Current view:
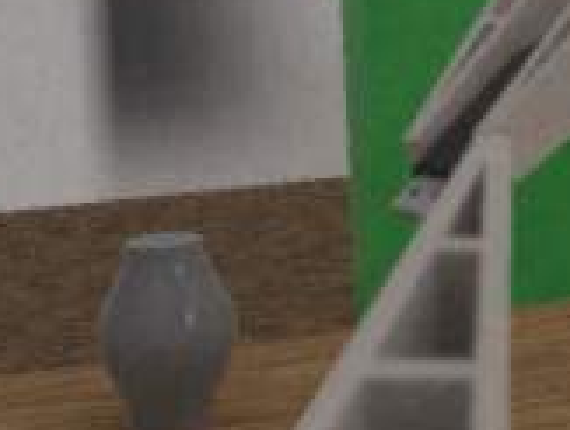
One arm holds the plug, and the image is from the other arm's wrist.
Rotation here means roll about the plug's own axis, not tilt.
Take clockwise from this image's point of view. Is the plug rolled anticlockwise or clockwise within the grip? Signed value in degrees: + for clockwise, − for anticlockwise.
17
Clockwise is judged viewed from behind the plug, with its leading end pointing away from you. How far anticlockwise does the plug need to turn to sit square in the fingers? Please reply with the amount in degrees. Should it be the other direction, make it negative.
-17
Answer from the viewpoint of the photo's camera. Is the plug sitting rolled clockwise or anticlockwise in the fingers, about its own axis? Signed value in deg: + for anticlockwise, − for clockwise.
-17
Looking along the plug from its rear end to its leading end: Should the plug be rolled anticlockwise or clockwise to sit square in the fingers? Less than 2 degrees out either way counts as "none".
Clockwise
